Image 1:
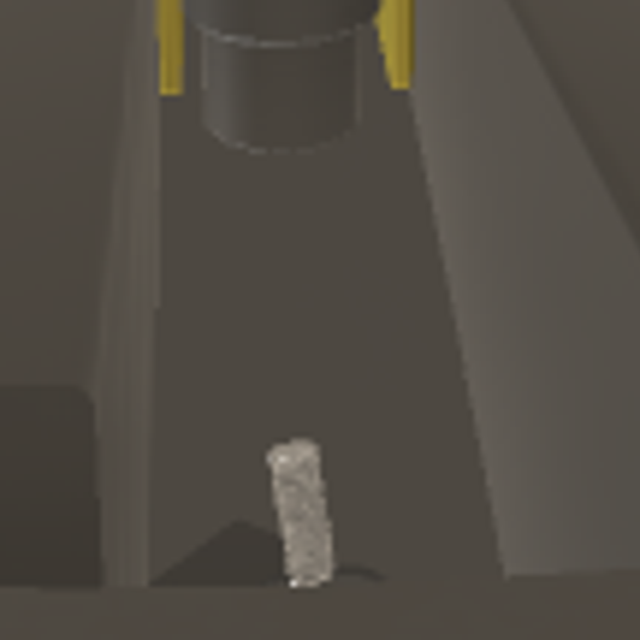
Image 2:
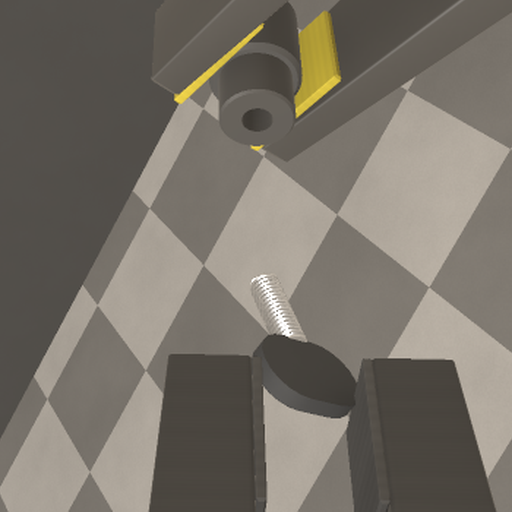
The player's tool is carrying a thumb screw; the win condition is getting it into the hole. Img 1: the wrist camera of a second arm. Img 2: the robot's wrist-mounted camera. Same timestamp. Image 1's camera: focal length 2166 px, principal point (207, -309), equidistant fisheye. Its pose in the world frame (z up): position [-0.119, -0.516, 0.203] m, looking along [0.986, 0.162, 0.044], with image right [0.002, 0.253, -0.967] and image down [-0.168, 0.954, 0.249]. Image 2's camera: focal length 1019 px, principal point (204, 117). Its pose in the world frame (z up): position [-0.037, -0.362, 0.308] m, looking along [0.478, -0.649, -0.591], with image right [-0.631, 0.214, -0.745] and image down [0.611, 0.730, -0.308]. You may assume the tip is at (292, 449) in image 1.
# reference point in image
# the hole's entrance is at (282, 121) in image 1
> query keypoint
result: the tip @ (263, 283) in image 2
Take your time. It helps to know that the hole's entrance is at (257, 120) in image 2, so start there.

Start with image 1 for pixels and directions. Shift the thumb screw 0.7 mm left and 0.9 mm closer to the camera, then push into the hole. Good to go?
Not yet. Swing the thumb screw's rear end 8 degrees left and 15 degrees farther from the camera, pivoting on its tip. Then make that move, and guide it straight in.
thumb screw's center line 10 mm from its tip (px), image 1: (310, 563)
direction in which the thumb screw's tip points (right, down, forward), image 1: [-0.16, -0.99, 0.04]
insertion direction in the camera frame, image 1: [-0.02, -0.97, -0.23]
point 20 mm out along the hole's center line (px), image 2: (261, 221)
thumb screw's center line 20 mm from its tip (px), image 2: (318, 405)
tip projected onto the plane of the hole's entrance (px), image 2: (256, 125)
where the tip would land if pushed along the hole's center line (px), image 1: (290, 116)
